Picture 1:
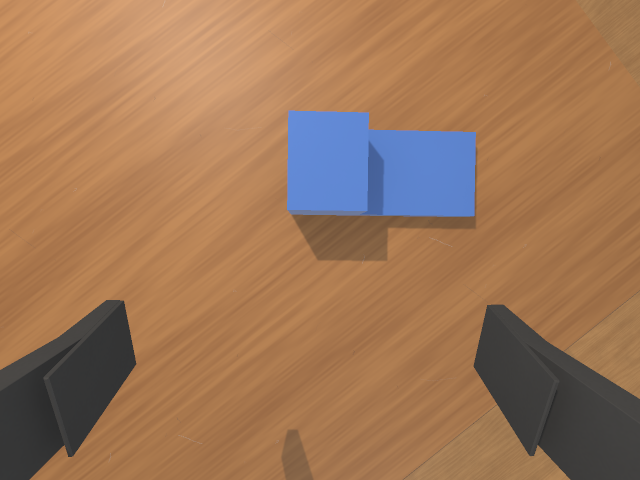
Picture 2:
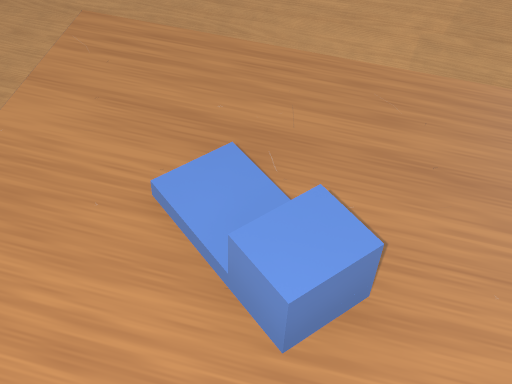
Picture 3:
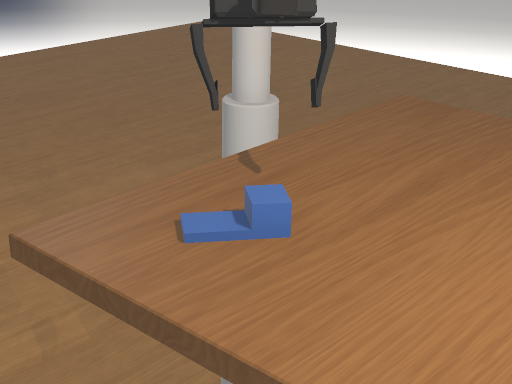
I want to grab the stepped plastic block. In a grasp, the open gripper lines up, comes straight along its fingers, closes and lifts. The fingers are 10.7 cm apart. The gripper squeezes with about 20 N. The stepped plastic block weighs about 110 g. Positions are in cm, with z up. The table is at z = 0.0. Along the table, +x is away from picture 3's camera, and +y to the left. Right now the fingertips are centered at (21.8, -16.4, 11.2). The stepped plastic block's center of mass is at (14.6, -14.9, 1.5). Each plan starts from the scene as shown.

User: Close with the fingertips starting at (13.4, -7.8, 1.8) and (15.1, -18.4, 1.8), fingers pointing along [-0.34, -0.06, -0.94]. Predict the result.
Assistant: A finger hits the stepped plastic block on the way in.

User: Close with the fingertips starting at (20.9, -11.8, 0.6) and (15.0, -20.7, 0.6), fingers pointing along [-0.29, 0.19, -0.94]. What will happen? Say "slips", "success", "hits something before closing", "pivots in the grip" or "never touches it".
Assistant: slips

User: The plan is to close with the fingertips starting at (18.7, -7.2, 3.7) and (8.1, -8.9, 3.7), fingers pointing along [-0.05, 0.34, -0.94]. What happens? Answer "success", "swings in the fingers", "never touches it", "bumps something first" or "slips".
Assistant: never touches it

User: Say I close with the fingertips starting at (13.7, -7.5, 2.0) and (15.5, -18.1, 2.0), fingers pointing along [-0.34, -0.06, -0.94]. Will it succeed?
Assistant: No

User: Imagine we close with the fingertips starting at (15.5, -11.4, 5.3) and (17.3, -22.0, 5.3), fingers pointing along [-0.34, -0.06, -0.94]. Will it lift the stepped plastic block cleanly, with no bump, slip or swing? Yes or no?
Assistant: No

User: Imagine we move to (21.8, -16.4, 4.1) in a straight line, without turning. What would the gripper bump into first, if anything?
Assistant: Nothing

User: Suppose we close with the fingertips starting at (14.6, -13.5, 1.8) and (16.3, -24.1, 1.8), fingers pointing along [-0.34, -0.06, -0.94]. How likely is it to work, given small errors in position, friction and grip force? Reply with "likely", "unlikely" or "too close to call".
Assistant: likely

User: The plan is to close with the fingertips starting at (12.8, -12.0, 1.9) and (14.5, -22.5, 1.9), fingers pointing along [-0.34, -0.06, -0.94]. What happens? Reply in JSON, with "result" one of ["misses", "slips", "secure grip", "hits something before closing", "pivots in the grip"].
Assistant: {"result": "secure grip"}

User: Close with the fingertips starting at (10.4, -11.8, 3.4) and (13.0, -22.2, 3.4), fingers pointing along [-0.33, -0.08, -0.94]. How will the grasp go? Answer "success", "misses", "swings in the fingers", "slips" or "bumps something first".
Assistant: success

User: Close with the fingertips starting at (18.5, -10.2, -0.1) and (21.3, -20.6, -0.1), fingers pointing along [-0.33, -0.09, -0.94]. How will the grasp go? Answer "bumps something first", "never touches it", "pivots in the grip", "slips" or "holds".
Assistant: bumps something first

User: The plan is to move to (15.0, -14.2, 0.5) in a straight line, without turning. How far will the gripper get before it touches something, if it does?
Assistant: About 11.7 cm
